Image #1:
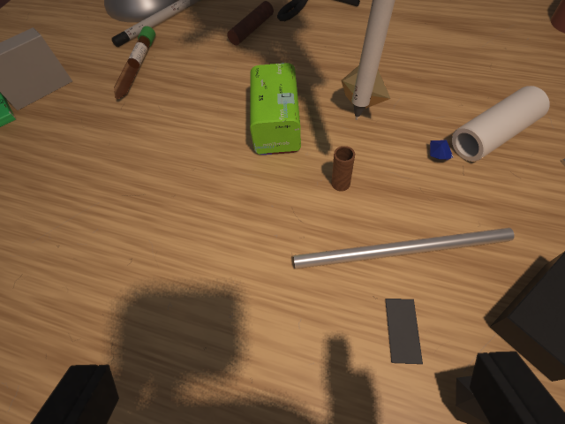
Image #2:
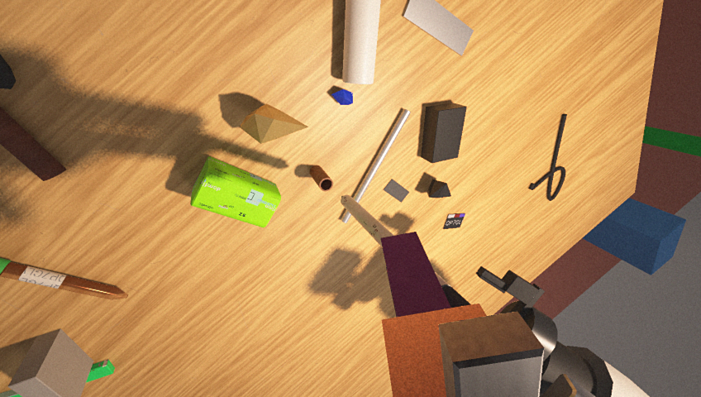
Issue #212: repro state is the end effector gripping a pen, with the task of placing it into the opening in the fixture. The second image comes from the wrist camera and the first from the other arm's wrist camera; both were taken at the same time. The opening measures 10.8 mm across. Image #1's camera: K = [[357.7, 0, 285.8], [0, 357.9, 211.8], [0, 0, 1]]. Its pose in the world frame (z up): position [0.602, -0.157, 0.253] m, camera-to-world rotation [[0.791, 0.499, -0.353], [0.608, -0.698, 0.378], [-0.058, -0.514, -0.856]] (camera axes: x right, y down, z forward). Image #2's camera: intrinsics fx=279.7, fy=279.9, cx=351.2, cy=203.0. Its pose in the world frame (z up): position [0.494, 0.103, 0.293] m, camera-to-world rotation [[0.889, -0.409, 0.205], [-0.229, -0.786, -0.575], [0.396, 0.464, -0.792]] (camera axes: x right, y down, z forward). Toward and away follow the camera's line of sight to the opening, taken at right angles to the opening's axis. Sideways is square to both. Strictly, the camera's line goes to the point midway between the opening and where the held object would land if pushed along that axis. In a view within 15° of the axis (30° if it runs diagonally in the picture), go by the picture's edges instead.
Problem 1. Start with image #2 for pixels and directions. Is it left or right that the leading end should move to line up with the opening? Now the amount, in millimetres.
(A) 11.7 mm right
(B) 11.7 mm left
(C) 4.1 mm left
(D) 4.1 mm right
C

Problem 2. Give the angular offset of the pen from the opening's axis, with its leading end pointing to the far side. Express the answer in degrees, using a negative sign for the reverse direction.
10

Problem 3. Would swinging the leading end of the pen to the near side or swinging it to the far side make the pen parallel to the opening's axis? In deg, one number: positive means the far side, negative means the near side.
-10

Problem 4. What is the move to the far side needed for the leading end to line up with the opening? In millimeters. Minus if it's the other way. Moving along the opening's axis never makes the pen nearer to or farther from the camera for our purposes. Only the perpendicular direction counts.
0.6
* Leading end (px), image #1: x=356, y=119
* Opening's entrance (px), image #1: x=344, y=153
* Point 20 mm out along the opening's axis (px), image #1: x=347, y=131
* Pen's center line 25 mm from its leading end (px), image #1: x=365, y=78
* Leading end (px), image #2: x=341, y=196
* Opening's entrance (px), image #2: x=326, y=184
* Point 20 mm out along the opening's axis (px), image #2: x=334, y=194
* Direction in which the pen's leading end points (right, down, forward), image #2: [-0.34, -0.32, 0.89]
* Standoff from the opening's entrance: 30.2 mm
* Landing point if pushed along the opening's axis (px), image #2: x=329, y=181
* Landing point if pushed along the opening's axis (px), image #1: x=351, y=154

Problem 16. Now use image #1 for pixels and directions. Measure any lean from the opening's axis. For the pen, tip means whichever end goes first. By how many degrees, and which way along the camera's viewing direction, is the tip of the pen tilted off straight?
10° toward the camera

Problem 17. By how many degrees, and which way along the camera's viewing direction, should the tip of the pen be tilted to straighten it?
10° away from the camera
